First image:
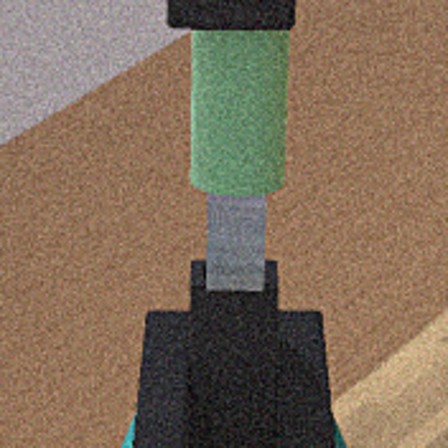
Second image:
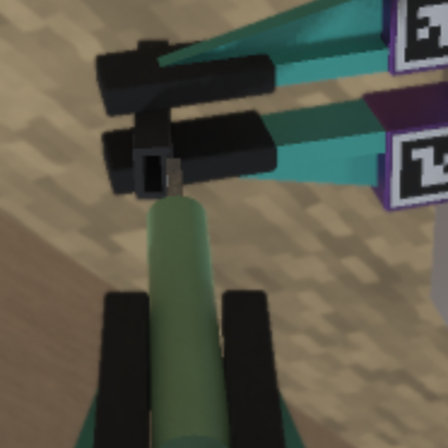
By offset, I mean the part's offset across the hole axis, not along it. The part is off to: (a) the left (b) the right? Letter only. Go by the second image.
b
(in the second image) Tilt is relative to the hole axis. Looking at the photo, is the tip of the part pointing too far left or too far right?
It's pointing too far left.
